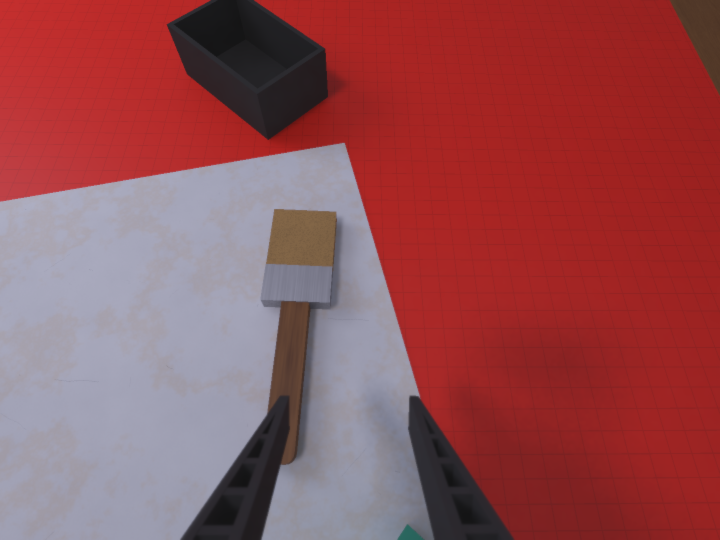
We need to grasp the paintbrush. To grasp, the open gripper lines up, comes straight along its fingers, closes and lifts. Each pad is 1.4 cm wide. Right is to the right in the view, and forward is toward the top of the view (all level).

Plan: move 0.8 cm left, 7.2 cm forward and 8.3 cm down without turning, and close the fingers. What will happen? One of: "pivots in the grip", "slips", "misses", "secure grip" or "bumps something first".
bumps something first

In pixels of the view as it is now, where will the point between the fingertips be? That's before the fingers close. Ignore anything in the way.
(338, 312)

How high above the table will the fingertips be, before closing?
1.0 cm

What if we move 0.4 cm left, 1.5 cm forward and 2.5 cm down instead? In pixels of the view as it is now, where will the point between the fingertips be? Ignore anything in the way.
(341, 385)

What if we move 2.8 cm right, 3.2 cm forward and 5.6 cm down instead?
(401, 364)

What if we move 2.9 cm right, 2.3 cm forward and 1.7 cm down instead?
(413, 365)

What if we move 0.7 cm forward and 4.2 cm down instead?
(349, 408)
